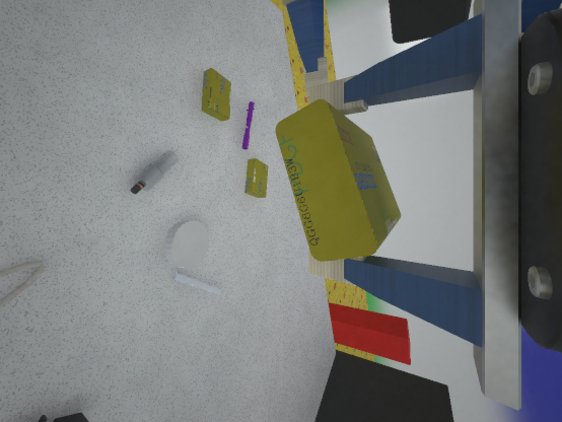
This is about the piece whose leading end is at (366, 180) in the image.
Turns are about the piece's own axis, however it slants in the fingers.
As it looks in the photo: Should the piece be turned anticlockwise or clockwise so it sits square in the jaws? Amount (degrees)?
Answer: clockwise, 18°
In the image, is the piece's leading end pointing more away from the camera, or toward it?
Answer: away
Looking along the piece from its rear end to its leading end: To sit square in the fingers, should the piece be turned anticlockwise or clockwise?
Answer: clockwise
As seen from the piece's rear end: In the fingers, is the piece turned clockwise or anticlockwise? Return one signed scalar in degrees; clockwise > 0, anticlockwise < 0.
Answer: -18
